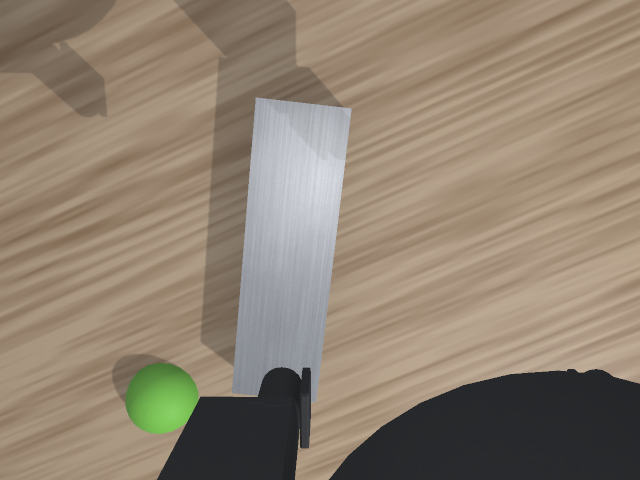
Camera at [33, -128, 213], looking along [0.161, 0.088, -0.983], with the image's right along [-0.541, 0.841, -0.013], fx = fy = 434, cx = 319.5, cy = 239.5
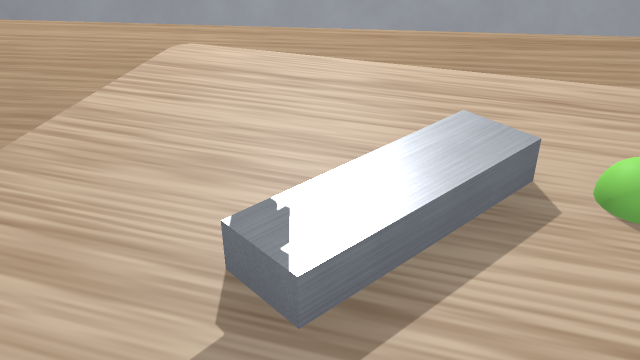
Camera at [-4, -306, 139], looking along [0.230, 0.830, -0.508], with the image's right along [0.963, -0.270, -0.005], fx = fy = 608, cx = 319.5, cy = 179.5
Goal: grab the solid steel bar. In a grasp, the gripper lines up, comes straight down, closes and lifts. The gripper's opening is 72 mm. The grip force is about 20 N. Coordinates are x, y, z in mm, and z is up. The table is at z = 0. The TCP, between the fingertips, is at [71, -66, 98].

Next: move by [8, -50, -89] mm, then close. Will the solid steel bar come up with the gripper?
Yes

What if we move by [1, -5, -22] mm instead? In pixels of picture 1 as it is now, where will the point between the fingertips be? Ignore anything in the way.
[405, 352]

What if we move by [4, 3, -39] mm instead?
[410, 350]

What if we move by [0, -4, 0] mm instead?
[424, 385]

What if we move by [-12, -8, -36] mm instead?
[413, 303]

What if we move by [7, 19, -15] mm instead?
[460, 414]

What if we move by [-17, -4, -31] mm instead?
[433, 301]
